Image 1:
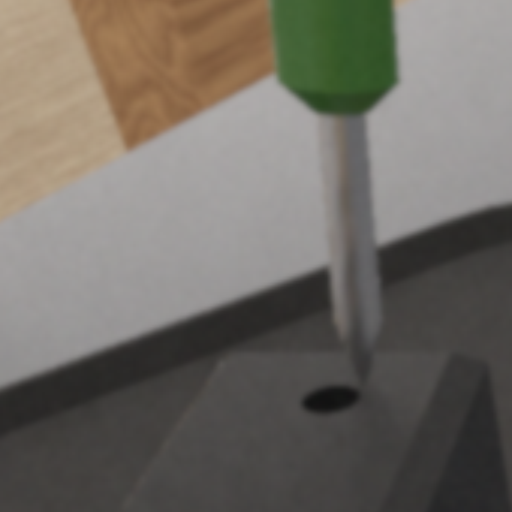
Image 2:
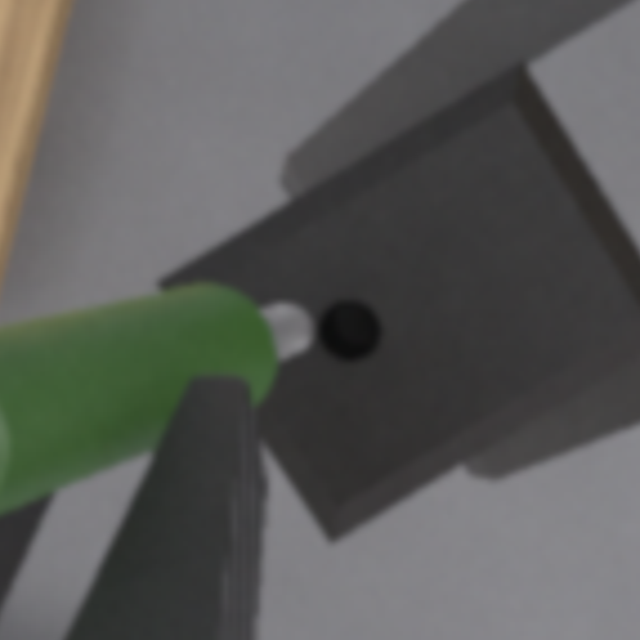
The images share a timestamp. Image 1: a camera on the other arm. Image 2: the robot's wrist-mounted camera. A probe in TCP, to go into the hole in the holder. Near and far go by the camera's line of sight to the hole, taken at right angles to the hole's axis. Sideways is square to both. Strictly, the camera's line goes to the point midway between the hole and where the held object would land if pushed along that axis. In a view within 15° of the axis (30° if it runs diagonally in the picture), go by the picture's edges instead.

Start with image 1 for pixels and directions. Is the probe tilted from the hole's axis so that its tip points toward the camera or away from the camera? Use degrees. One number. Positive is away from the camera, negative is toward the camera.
-6.2
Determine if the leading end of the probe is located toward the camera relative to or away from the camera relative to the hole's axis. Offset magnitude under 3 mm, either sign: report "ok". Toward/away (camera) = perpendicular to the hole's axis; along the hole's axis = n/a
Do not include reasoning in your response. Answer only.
ok
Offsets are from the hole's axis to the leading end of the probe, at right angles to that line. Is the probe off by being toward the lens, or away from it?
Away from the lens, 1 mm.
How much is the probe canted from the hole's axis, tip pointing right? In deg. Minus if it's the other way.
-6.9
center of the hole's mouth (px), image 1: (330, 399)
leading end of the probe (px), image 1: (363, 382)
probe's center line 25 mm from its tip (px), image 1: (334, 34)
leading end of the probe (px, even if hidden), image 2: (306, 323)
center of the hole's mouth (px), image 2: (349, 330)
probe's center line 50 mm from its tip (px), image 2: (28, 408)
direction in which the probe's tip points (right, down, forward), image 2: [0.01, -0.15, 0.99]
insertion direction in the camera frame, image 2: [-0.15, -0.14, 0.98]
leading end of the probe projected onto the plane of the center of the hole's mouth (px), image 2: (306, 323)
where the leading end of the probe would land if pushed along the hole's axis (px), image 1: (364, 384)
